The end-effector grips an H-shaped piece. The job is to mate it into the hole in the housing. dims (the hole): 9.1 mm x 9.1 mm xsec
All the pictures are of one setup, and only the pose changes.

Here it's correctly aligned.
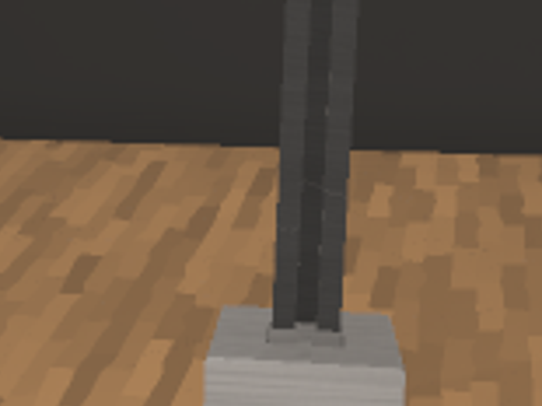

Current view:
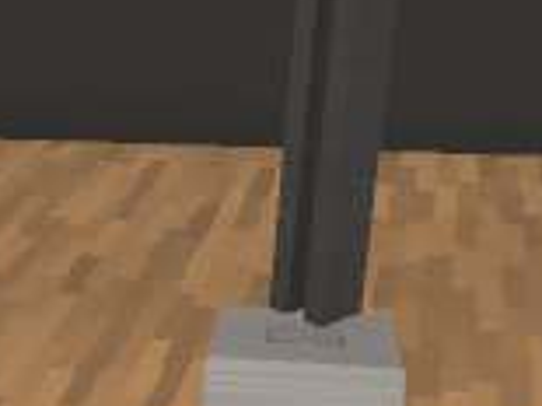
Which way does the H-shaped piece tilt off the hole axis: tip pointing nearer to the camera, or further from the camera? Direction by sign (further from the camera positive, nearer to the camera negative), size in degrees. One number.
4
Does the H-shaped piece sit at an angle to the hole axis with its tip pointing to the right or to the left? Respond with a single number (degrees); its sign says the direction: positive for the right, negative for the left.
-3
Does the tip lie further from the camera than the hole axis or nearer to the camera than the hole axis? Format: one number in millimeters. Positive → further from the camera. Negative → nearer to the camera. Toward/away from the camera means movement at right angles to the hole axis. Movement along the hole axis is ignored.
0.8
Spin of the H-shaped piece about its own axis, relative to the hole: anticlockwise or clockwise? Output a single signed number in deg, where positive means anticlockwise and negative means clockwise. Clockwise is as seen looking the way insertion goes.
-37
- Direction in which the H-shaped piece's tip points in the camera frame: [-0.08, 0.97, 0.22]

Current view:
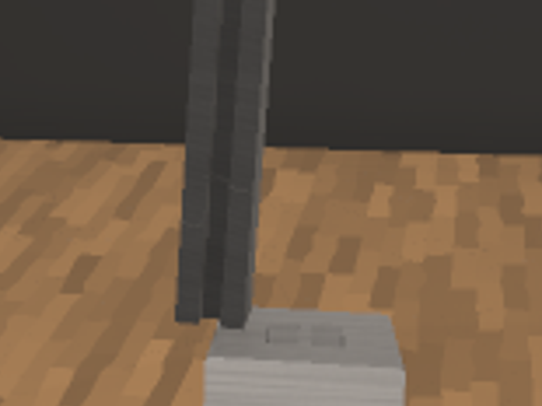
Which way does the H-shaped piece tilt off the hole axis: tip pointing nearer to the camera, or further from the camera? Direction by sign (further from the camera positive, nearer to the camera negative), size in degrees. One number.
2
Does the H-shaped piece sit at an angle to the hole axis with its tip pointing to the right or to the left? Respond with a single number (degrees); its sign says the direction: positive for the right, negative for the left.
-2
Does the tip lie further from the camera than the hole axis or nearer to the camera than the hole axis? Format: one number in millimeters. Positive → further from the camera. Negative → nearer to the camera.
-1.8
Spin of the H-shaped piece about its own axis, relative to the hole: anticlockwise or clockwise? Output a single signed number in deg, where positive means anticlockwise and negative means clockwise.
-3
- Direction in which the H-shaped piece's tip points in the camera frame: [-0.07, 0.98, 0.17]

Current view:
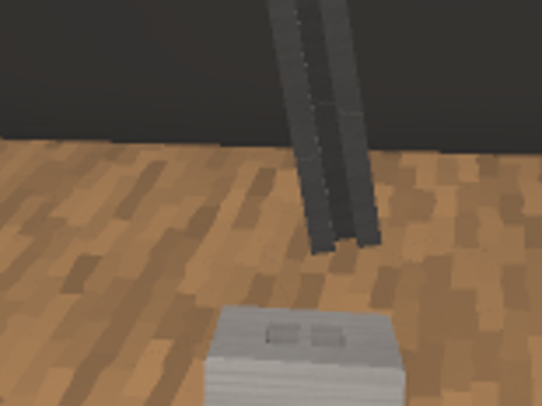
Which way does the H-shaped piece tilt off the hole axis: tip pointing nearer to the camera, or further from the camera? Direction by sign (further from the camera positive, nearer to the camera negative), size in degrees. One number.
14
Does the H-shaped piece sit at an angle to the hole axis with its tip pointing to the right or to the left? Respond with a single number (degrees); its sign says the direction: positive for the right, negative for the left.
11
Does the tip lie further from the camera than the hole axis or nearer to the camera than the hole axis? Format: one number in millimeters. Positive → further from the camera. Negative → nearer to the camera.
-1.8
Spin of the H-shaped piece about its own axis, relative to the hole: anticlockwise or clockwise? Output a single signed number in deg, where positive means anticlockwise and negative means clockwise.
1
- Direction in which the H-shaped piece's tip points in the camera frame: [0.18, 0.92, 0.35]

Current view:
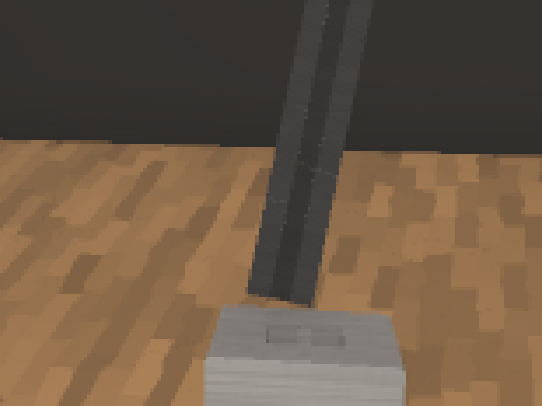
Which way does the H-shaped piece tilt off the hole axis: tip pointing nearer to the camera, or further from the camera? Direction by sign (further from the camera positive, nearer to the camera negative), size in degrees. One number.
-14
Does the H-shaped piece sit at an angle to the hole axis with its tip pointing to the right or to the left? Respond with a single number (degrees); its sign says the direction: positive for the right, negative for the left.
-9
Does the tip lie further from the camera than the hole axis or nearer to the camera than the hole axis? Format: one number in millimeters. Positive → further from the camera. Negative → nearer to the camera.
2.5
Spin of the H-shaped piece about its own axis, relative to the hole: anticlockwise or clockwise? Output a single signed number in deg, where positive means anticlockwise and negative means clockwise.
0
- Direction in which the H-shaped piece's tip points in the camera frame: [-0.20, 0.97, -0.09]

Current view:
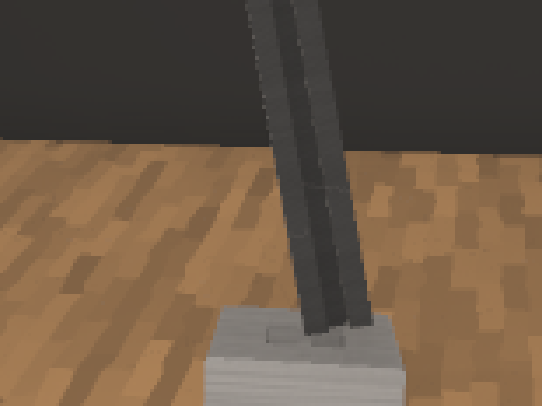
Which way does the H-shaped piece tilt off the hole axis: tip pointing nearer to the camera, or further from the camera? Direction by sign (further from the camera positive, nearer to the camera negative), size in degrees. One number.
-5
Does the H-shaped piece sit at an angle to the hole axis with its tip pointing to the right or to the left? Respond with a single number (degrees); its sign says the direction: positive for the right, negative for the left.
13
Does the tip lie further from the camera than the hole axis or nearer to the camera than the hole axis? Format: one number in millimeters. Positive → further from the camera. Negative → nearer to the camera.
-0.5
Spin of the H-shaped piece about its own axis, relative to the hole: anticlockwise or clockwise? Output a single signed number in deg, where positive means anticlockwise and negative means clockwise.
3
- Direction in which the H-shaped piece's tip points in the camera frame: [0.17, 0.98, 0.02]
